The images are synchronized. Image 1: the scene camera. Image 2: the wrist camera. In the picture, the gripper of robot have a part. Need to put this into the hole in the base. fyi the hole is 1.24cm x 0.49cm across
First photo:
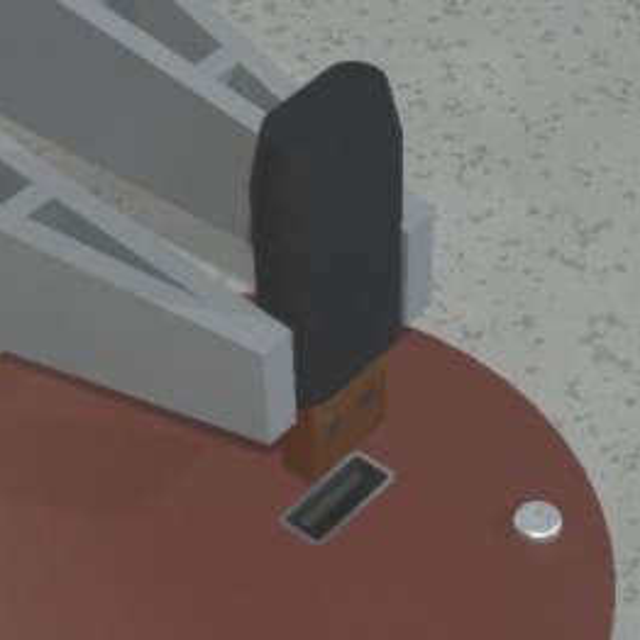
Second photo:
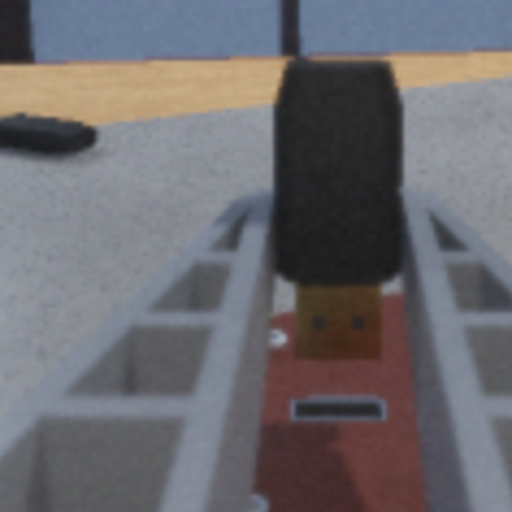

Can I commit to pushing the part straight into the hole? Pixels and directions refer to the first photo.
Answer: Yes. It's lined up and straight, so slide it straight in.
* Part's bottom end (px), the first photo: (334, 440)
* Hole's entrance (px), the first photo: (337, 497)
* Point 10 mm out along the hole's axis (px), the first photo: (335, 434)
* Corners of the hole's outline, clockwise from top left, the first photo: (283, 519), (356, 454), (390, 476), (318, 542)
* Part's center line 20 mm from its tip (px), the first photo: (330, 297)
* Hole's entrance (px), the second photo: (338, 409)
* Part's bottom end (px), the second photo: (338, 352)
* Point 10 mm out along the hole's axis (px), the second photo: (338, 346)
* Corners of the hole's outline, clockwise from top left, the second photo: (295, 400), (380, 400), (381, 419), (294, 419)
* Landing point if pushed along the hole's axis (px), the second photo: (338, 410)
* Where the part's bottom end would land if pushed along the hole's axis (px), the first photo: (336, 497)
